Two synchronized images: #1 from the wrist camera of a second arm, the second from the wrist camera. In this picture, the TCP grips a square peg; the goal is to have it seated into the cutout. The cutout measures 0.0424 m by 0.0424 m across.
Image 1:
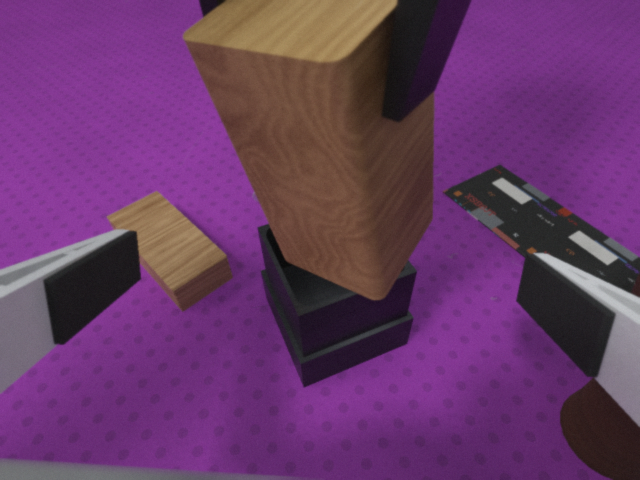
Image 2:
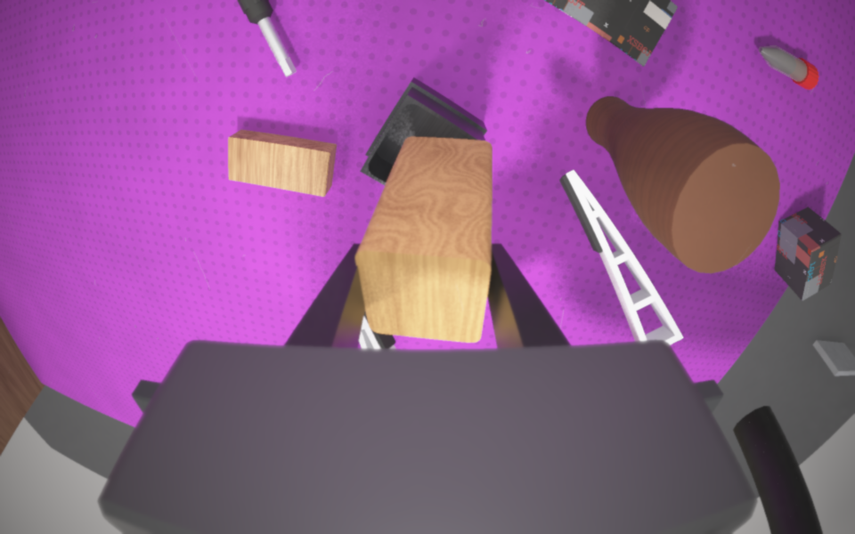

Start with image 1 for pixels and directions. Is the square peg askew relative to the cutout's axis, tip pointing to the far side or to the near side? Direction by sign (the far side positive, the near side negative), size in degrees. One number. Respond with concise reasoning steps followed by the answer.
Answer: If it were straight, the square peg would be seen about 44° from end-on
It's seen about 39° from end-on
Its tail end leans 44 - 39 = 5° to the near side, so its tip points to the far side
=> 5
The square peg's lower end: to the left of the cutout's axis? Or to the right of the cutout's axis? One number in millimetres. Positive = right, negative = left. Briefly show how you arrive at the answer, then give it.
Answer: Tip at (358, 236), cutout at (332, 248)
Gap along the axis ≈ 16.3 mm
Pushed straight in, it lands at (356, 267)
Its miss has a component of 23.9 px right
Scale that way ≈ 2.7 px/mm
Offset = 23.9 / 2.7 = 8.9 mm
=> 8.9
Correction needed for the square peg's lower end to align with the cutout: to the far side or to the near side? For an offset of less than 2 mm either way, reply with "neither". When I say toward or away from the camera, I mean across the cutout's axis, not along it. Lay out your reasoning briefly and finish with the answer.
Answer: Image 1: tip at (358, 236), cutout at (332, 248)
Image 2: tip at (447, 176), cutout at (422, 158)
Let g be the gap along the axis, d the offset away from image 1's camera, and s the offset to the right in image 1
s ≈ 8.8 mm
In image 1 it looks 4.0 mm out along the axis: 0.67 g + 0.74 d - 0.03 s = 4.0
In image 2 it looks 6.4 mm out along the axis: 0.32 g - 0.73 d - 0.61 s = 6.4
Solving: g = 16.3 mm, d = -9.0 mm
=> far side
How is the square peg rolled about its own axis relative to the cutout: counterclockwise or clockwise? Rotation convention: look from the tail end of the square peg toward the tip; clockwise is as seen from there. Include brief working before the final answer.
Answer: Across its tip, its midline runs from (311, 218) to (410, 255)
Matched to the cutout, that would run from (334, 201) to (386, 277)
So it's rolled about 33° counterclockwise
=> counterclockwise
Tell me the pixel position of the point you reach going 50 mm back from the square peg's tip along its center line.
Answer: (331, 108)
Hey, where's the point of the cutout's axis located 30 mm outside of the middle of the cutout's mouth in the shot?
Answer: (332, 186)
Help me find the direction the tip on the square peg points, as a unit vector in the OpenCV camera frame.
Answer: [0.19, 0.60, 0.78]
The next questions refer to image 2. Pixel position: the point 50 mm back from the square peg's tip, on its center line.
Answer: (433, 248)
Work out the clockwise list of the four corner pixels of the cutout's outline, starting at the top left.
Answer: (408, 99), (483, 147), (434, 211), (364, 170)
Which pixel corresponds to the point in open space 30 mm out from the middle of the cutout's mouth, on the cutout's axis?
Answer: (418, 180)
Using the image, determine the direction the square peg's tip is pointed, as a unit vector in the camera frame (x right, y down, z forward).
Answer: [0.14, -0.69, 0.71]
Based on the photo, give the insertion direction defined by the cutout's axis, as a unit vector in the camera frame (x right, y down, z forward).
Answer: [0.04, -0.57, 0.82]
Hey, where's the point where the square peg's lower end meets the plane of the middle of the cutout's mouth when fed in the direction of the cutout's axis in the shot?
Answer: (447, 164)
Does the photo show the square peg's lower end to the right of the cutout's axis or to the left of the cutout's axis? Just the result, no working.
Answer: right
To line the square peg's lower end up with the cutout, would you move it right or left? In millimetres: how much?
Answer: left, 12.4 mm
